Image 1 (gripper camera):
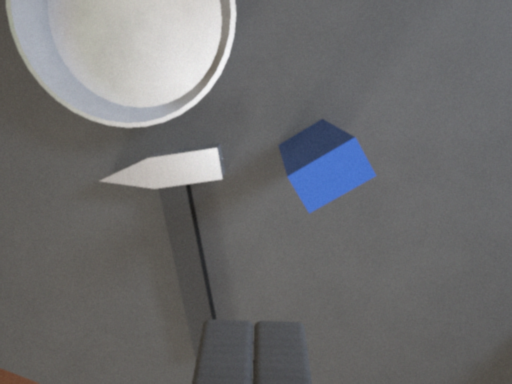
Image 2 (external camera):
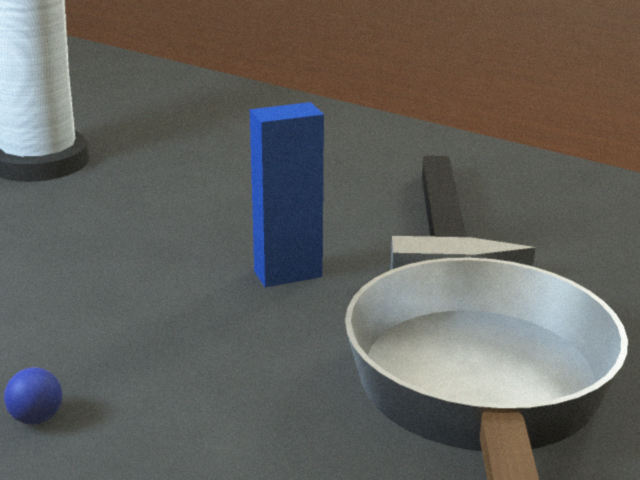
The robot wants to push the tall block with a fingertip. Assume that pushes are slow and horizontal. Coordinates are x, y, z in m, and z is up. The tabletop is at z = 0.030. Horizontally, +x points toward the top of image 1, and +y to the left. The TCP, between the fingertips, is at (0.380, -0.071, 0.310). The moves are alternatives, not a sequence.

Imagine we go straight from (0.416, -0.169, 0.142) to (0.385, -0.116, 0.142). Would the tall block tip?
Yes.

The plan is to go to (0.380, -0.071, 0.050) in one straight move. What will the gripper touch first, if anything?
The tall block

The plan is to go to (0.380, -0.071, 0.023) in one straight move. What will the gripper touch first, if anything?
The tall block
